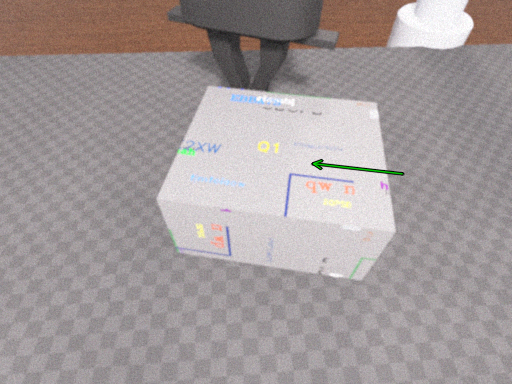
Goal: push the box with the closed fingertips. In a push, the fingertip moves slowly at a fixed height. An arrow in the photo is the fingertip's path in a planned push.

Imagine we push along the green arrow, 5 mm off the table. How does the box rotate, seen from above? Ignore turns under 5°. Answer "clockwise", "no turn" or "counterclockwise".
counterclockwise
